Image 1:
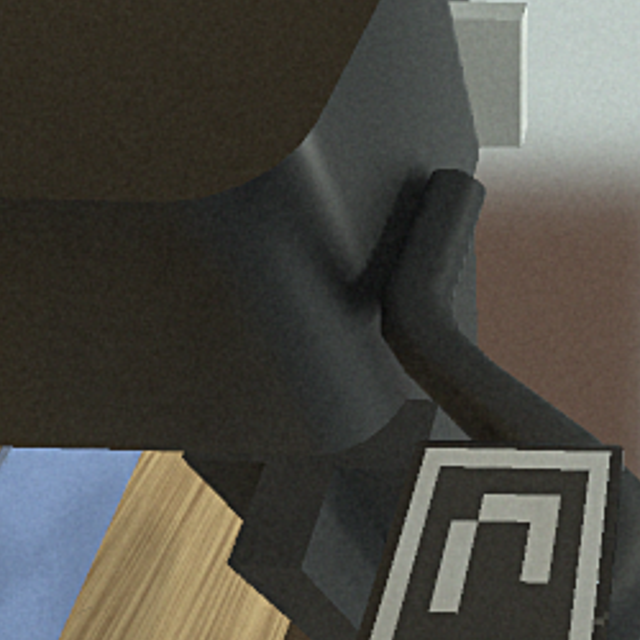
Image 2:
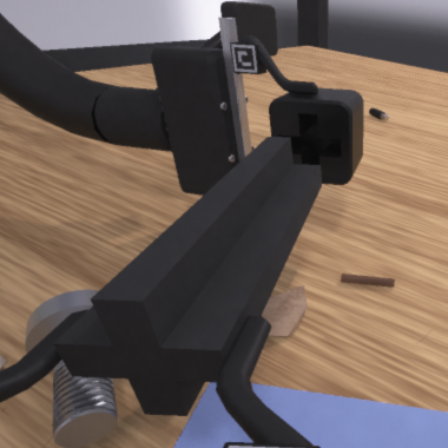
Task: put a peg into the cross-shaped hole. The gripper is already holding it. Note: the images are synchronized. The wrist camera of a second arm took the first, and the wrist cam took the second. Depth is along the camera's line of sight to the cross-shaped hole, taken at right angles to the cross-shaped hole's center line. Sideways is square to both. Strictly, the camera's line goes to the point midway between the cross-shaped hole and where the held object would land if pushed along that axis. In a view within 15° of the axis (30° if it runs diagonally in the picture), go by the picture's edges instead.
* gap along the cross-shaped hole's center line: 44.6 mm
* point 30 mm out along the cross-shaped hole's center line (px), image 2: (294, 161)
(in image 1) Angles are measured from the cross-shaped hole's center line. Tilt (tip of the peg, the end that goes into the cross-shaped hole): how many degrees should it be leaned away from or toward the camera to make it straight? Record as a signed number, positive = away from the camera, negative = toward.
4°
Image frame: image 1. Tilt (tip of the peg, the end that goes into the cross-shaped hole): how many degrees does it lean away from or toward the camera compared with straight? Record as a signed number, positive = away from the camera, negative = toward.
-4°
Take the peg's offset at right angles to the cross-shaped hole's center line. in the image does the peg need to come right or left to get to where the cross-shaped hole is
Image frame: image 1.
right
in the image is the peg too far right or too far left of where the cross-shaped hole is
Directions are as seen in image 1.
too far left
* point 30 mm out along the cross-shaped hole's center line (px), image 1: (304, 378)
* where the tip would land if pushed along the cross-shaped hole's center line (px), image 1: (225, 272)
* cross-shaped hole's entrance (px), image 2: (309, 146)
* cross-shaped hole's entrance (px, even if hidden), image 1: (244, 265)
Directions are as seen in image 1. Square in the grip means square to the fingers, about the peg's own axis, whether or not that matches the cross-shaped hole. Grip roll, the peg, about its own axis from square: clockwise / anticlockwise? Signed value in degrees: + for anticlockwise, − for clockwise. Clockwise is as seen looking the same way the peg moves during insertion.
0
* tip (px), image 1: (314, 428)
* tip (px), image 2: (283, 174)
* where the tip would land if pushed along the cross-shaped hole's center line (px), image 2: (308, 149)
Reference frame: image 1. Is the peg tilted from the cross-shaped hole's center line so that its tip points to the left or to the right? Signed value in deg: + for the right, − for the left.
-1
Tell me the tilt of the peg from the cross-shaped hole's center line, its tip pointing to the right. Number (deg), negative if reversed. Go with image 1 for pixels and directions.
-1
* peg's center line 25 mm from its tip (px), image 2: (268, 194)
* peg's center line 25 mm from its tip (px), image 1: (348, 481)
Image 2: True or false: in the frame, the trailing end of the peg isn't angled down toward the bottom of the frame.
False
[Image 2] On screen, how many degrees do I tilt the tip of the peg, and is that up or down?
2°, down
